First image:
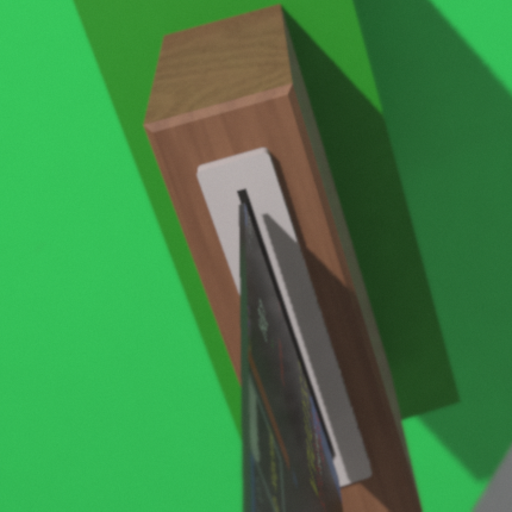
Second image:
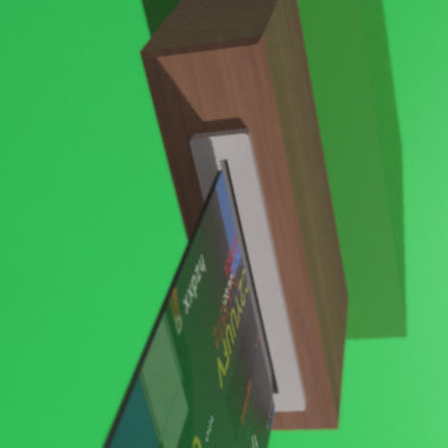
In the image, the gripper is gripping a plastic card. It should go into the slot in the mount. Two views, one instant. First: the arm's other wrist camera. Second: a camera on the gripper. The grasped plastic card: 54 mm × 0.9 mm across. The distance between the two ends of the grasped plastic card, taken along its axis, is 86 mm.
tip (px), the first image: (291, 349)
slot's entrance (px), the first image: (291, 335)
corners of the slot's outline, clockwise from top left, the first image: (238, 195), (247, 193), (337, 459), (329, 462)
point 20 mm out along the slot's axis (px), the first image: (298, 416)
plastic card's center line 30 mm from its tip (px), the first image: (304, 486)
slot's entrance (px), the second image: (251, 283)
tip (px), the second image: (248, 295)
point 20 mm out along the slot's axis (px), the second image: (233, 354)
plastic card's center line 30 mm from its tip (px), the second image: (217, 411)
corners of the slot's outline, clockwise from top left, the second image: (220, 164), (228, 163), (278, 390), (271, 390)
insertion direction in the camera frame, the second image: [0.17, -0.40, 0.90]
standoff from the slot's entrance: 3.6 mm
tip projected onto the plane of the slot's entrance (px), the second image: (251, 283)
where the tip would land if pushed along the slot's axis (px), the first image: (290, 336)
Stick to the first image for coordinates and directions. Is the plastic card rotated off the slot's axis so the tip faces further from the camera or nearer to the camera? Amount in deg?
nearer, 0.7°
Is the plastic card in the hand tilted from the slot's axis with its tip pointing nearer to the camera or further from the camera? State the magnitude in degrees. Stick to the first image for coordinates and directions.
nearer, 0.7°
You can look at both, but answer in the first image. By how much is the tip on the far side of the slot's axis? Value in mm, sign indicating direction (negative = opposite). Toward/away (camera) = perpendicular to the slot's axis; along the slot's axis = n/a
0.0
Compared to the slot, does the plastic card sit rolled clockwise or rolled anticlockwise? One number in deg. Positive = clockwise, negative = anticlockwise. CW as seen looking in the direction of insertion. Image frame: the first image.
0.0
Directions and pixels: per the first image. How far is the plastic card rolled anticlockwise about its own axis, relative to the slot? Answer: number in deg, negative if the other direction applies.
0.0
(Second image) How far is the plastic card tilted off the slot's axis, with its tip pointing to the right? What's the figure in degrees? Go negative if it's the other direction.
0.3
